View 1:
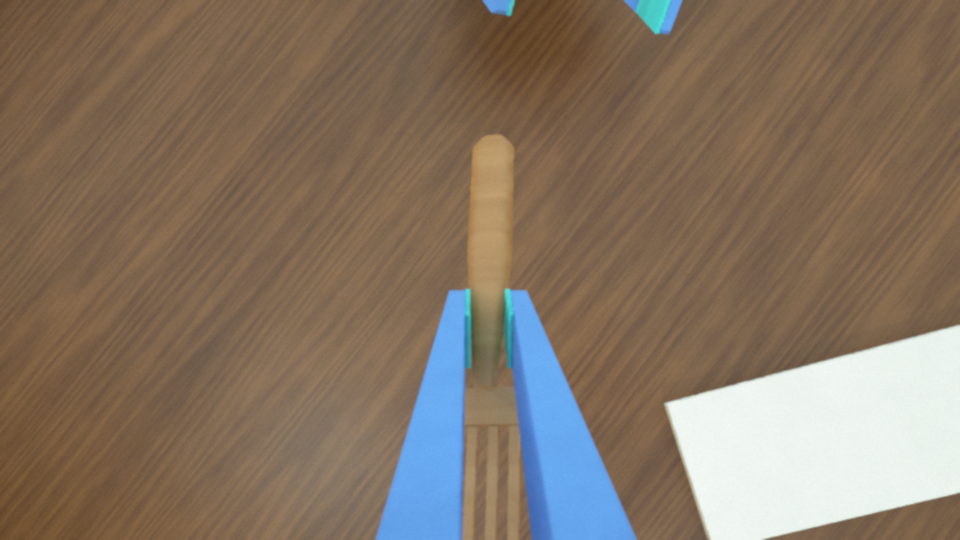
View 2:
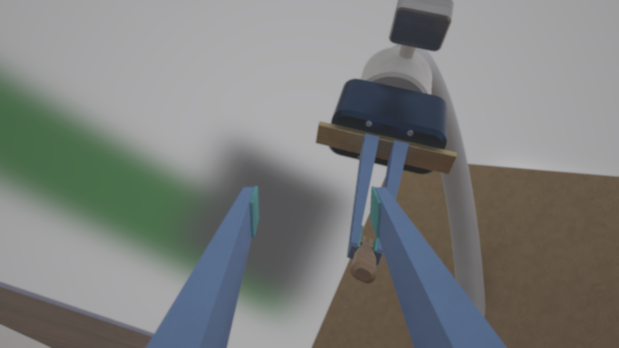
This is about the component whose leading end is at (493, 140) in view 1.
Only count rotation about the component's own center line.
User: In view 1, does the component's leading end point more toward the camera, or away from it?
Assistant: Away
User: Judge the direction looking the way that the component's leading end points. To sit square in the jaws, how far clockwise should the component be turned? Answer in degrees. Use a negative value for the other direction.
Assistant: +11
